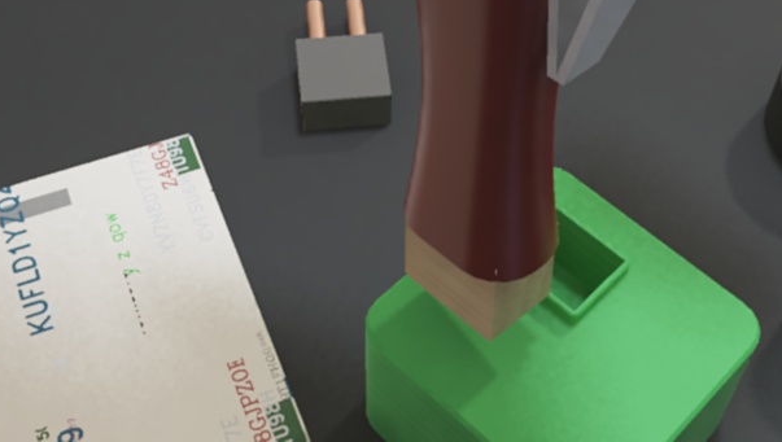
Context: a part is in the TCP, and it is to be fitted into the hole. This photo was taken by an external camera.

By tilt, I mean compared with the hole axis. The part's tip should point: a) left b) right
a
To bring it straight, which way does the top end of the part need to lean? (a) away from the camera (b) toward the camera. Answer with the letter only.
b
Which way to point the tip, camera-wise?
Away from the camera.
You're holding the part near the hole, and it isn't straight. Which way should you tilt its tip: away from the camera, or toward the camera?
away
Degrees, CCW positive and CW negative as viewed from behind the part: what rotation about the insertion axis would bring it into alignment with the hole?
3°
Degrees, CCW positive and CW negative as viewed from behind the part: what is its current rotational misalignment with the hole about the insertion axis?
-3°
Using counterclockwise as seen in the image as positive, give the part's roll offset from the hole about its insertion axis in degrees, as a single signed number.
-3
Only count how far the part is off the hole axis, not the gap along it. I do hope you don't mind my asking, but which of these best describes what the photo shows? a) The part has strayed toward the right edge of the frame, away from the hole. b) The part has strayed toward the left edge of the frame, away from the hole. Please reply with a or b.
b
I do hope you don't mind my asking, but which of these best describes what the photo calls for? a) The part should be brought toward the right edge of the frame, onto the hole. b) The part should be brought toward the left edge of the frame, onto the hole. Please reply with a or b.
a
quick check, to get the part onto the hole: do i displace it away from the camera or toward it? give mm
away from the camera, 17.2 mm
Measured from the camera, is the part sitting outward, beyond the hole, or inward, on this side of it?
Inward
